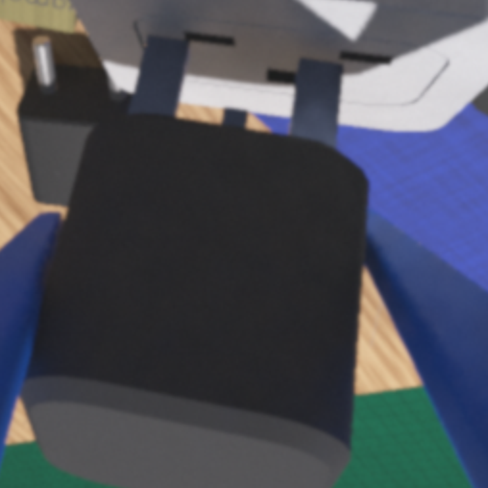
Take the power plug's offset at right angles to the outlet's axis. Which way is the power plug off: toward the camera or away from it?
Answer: Away from the camera, 2 mm.
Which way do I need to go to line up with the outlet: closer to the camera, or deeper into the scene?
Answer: Closer to the camera.
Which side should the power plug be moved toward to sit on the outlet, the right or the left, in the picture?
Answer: right
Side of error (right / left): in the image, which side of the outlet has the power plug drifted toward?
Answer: Left
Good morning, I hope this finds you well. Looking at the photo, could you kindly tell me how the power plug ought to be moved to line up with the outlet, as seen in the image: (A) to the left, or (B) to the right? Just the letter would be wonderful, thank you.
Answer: B
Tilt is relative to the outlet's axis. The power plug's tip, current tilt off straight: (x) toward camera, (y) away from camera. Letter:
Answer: y
